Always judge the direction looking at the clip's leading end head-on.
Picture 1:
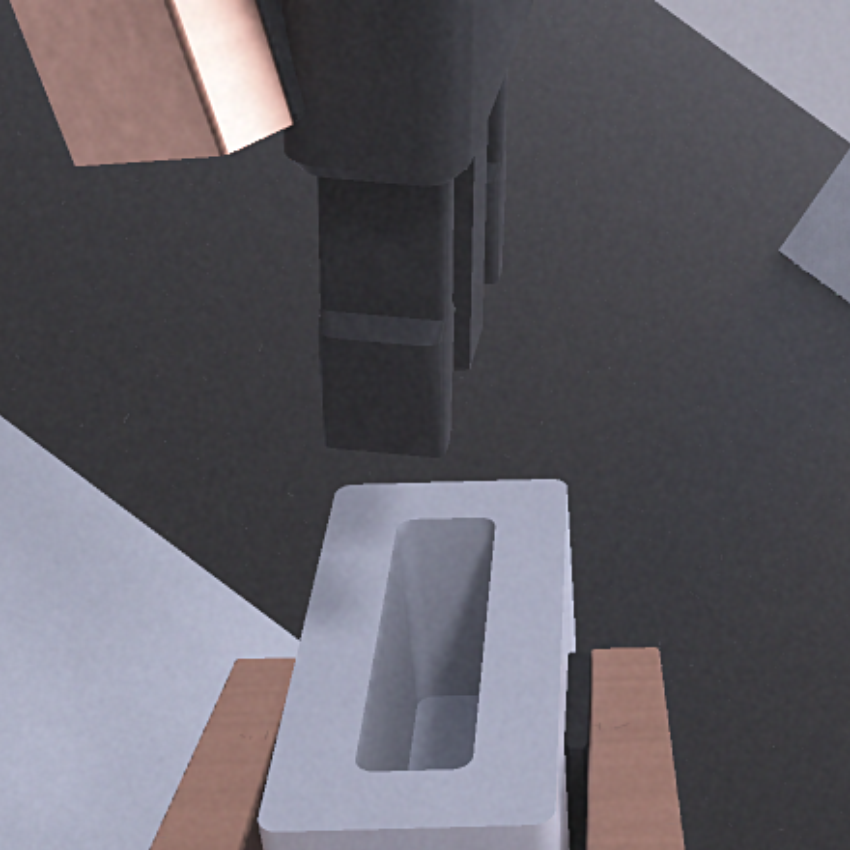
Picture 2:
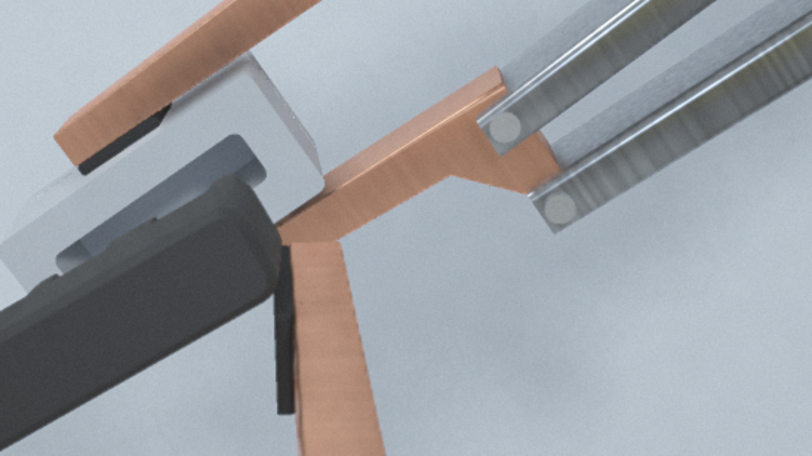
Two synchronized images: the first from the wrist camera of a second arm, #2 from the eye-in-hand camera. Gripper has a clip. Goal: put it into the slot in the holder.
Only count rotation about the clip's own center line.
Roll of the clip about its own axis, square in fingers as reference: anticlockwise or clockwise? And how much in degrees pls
clockwise, 29 deg
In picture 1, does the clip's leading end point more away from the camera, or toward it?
away
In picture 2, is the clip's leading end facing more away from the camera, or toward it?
away
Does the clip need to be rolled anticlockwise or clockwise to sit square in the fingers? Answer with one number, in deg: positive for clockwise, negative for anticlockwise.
-29
